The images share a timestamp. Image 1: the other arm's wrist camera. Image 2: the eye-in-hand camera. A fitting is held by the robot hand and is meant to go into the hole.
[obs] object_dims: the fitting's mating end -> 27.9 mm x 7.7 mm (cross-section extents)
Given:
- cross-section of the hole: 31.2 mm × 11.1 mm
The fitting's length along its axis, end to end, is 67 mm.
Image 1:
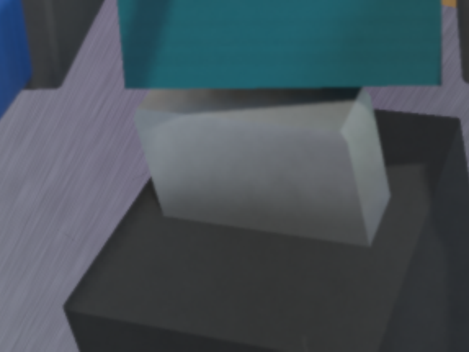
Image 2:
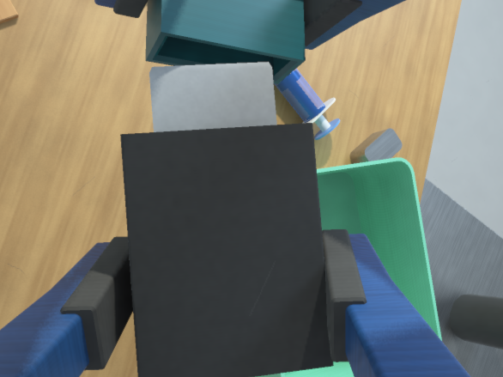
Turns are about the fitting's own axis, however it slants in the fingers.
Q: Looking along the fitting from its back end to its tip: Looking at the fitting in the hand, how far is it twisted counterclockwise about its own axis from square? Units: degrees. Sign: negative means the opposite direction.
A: -9
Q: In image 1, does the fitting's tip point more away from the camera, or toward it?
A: Toward
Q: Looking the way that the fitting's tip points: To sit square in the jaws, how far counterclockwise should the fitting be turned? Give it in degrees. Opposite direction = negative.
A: 9
